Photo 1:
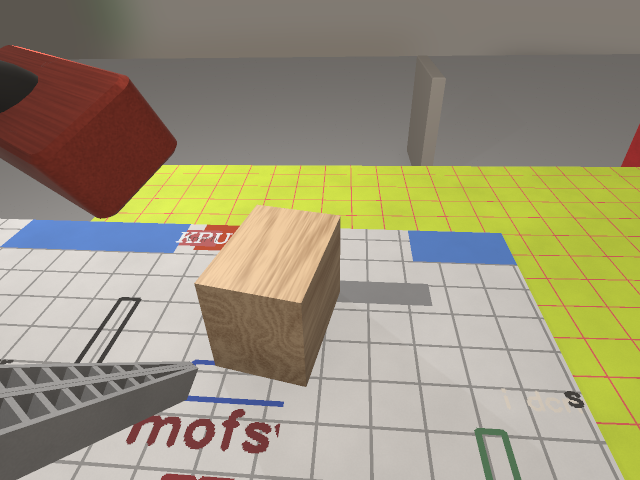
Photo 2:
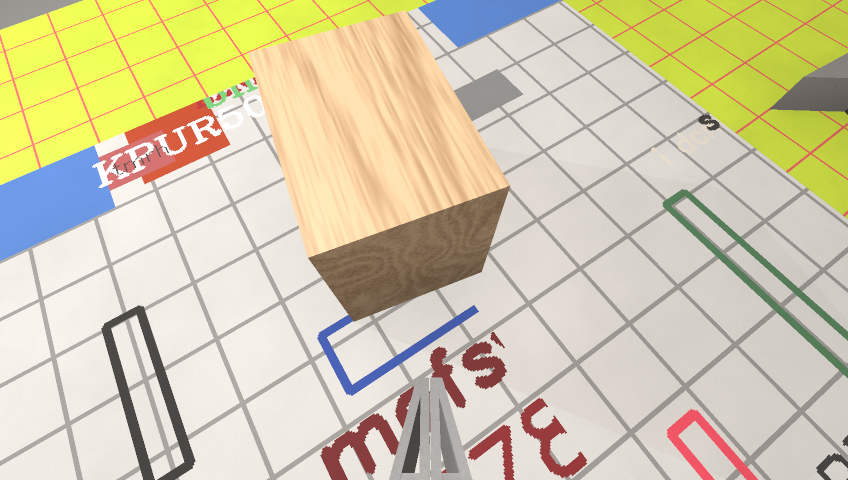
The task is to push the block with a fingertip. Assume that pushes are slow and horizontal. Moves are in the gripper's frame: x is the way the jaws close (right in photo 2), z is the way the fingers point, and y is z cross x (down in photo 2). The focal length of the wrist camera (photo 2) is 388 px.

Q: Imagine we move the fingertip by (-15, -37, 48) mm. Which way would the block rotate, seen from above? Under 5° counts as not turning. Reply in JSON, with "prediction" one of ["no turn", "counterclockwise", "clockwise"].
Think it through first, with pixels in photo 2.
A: The push goes from (429, 399) to (385, 213).
In photo 2, it goes mostly up.
The center of mass is at (378, 174). Projected to the push's height, it's at (373, 151).
The push's line passes through the center of mass.
Pushing up, through the center of mass, slides it with almost no turn.
Answer: {"prediction": "no turn"}
